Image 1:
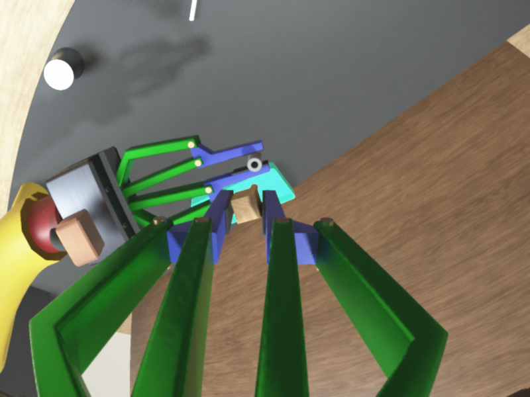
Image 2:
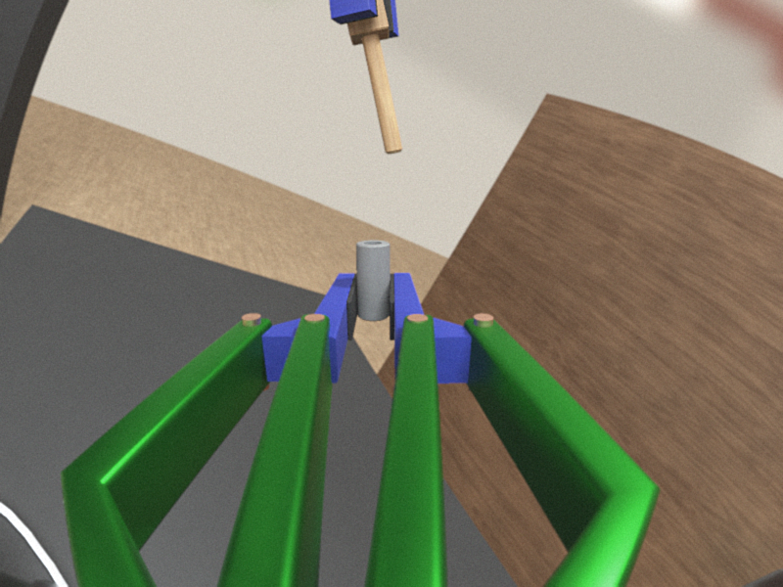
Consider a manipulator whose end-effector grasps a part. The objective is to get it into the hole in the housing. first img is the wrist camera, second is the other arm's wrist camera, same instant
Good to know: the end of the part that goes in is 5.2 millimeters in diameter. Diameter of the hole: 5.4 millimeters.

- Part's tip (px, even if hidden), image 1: [254, 187]
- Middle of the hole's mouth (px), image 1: [254, 164]
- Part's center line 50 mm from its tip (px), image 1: [247, 205]
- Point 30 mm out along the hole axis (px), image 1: [253, 178]
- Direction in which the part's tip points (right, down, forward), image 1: [0.03, -0.21, 0.98]
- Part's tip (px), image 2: [394, 153]
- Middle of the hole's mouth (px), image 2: [372, 242]
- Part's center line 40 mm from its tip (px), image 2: [368, 28]
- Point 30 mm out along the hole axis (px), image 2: [372, 145]
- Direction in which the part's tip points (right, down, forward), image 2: [0.19, 0.94, 0.27]
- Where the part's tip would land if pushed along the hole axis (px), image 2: [394, 243]
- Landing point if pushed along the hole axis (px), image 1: [255, 173]

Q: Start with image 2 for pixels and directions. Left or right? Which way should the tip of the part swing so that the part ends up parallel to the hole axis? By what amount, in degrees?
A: Left, 11.2 degrees

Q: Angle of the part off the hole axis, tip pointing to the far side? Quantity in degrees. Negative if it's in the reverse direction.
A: -1.3

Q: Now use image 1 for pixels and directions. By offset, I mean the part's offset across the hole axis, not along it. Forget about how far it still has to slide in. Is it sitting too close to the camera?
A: No
